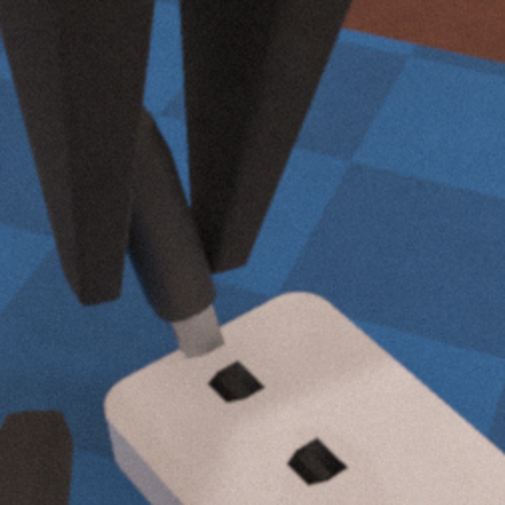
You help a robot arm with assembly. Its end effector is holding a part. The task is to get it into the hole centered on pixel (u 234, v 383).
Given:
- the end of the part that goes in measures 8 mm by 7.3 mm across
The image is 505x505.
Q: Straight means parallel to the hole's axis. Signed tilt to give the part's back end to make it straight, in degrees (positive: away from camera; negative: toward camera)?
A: +3°

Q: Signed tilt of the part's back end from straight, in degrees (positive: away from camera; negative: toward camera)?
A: -3°

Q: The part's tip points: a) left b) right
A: b

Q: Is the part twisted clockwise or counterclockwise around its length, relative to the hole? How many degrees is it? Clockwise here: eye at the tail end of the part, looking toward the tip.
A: 9 degrees clockwise

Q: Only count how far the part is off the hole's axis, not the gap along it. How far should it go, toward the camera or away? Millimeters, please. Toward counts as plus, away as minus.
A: +6 mm

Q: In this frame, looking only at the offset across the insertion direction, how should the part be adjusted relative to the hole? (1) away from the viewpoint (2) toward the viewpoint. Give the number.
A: 2

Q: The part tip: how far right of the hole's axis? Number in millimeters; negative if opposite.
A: -6
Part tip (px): [197, 340]
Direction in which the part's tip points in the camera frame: [0.13, 0.55, 0.82]
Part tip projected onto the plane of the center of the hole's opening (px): [199, 362]
